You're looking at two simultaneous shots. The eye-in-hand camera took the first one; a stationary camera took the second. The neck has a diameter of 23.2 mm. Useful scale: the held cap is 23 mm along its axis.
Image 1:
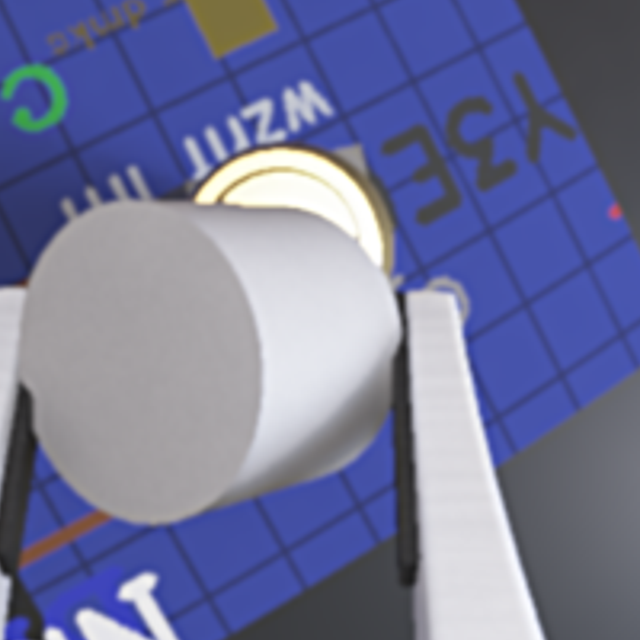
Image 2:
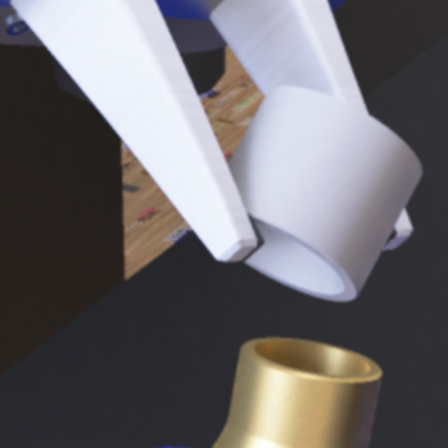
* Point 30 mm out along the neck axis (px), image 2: (344, 177)
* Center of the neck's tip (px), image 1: (279, 248)
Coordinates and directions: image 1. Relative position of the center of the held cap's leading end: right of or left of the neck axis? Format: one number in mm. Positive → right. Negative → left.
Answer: 0.6
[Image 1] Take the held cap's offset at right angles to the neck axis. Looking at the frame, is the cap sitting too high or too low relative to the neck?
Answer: Too low
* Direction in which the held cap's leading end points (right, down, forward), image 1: [0.54, 0.07, 0.84]
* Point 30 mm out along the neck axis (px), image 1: (269, 246)
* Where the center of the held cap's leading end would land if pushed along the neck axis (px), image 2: (263, 340)
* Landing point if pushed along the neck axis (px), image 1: (284, 333)
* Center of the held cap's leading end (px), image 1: (281, 342)
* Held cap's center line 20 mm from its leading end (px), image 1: (155, 360)
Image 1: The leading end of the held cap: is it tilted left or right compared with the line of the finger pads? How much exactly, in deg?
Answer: Right, 33°
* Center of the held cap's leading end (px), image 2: (278, 255)
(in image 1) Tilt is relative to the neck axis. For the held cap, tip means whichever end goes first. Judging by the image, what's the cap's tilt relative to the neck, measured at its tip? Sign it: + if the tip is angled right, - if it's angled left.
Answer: 33°
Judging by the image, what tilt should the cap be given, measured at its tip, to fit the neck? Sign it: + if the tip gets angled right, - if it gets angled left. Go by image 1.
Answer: -33°
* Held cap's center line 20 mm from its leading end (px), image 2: (334, 153)
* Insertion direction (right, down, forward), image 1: [0.00, 0.12, 0.99]
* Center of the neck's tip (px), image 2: (311, 357)
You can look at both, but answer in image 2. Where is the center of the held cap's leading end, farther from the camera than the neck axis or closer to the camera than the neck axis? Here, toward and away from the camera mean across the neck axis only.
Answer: Farther
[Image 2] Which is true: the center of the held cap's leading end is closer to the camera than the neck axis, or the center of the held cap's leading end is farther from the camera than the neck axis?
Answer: Farther
